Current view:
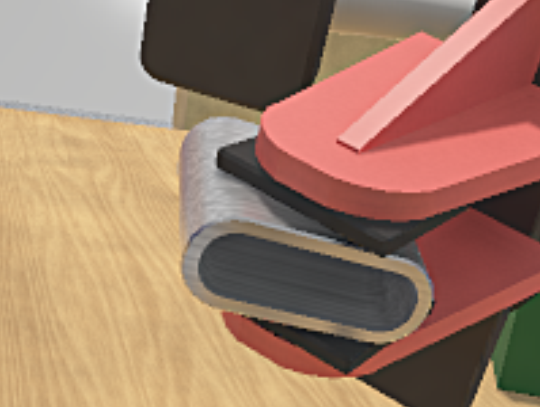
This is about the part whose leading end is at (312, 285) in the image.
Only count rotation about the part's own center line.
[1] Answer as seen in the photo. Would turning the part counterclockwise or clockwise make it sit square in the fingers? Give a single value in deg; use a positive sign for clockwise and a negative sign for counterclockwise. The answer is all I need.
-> -6
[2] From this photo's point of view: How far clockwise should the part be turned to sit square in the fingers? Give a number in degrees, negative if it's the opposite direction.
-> -6
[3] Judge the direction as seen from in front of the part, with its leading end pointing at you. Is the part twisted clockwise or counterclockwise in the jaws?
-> Clockwise
